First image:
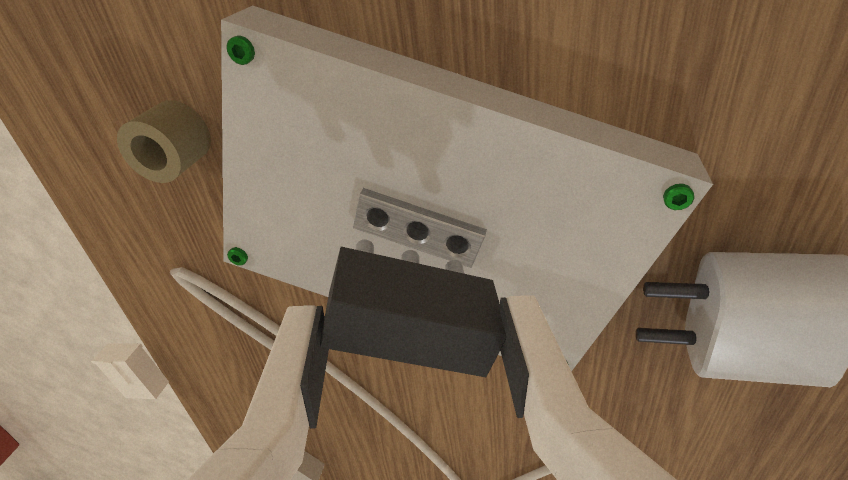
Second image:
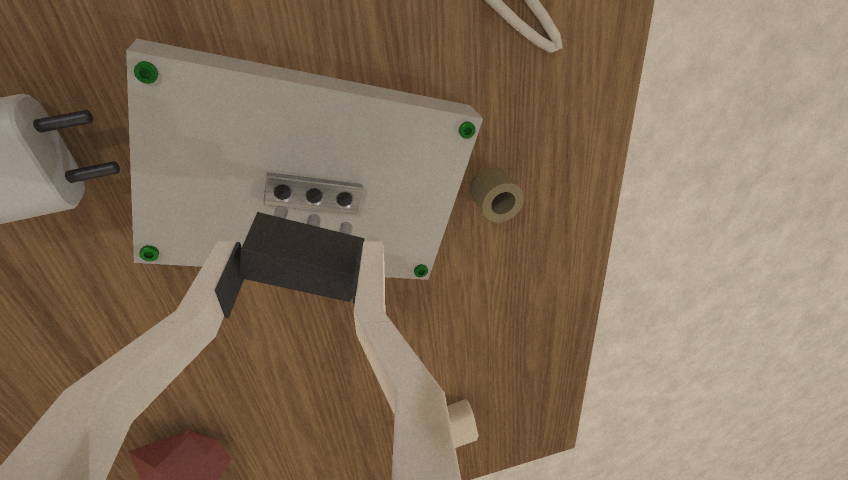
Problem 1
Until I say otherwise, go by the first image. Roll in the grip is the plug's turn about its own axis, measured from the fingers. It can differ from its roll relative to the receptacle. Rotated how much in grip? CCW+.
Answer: -18°
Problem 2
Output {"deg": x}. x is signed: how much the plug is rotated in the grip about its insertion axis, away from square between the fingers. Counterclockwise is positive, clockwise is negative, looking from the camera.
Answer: {"deg": -18}
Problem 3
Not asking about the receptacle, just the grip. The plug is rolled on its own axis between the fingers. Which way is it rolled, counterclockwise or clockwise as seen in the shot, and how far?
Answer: Clockwise, 18°
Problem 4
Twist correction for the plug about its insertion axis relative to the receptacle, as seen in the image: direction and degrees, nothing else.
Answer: counterclockwise 2°
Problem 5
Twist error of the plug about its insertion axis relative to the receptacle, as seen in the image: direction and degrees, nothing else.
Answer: clockwise 2°
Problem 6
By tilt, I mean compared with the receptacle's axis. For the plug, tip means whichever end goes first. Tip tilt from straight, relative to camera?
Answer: 9° away from the camera.
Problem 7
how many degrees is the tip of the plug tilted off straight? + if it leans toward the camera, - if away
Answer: -9°
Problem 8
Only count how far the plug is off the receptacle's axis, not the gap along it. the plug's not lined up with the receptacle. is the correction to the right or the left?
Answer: to the left
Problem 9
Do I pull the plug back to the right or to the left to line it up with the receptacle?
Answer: left
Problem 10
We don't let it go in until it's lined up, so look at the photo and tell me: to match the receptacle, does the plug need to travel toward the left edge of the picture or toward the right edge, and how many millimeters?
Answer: Toward the left edge, 0.6 mm
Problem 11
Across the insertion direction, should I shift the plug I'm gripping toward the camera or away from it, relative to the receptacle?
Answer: I should shift it away from the camera.
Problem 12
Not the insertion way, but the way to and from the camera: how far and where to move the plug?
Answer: 2.1 mm farther from the camera
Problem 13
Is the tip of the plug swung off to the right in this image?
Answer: No.
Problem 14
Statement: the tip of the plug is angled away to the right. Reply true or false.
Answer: false
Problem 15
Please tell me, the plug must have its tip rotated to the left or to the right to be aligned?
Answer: To the right.
